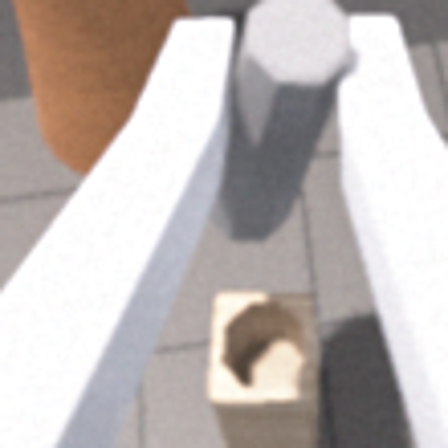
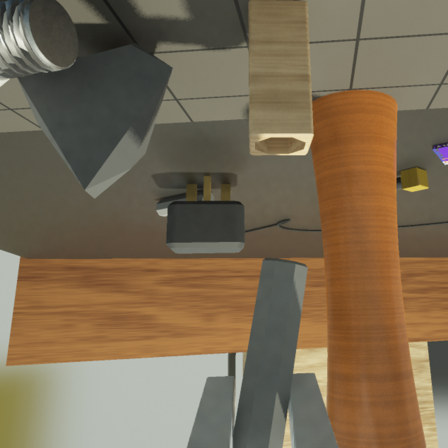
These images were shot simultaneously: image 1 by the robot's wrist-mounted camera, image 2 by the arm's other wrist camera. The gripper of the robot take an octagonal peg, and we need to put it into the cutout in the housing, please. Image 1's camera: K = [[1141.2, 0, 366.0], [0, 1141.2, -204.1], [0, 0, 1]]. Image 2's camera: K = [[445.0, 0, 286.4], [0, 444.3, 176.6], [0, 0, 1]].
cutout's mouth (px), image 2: (280, 146)
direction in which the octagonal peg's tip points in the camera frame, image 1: [-0.20, 0.65, 0.73]
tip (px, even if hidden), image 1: (247, 202)
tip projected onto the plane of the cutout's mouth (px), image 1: (258, 274)
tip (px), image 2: (285, 261)
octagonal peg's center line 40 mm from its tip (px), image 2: (258, 432)

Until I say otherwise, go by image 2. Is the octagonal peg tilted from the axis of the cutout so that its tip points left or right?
right

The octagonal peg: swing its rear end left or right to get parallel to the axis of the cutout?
right
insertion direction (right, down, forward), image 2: [-0.03, -0.96, 0.27]
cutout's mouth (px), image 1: (262, 344)
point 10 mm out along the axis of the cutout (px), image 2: (281, 184)
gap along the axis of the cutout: 28.2 mm
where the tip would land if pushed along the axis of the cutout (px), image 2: (282, 158)
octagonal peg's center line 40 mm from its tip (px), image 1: (290, 67)

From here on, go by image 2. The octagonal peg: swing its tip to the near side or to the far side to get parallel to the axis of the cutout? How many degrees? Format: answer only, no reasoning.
near side, 1°
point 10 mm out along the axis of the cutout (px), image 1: (259, 322)

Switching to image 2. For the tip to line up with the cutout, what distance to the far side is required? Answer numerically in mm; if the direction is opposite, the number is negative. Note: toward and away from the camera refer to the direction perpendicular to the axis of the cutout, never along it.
-10.6

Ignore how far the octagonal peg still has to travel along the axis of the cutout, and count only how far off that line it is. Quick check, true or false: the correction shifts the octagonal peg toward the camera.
True

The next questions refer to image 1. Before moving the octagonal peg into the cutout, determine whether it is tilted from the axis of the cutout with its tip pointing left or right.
left

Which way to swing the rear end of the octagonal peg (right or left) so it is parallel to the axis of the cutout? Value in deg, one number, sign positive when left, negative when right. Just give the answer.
10
